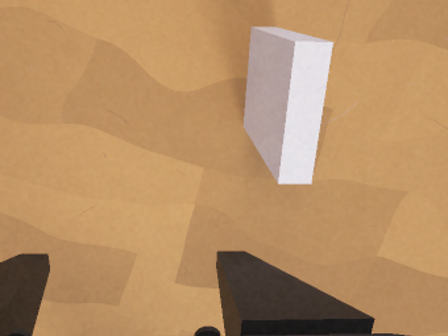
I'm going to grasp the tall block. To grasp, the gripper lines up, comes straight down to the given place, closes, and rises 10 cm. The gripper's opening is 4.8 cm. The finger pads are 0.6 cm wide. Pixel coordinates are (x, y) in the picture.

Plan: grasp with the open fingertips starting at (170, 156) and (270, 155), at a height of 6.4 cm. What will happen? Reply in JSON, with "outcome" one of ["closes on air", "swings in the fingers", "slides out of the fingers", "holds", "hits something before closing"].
{"outcome": "hits something before closing"}
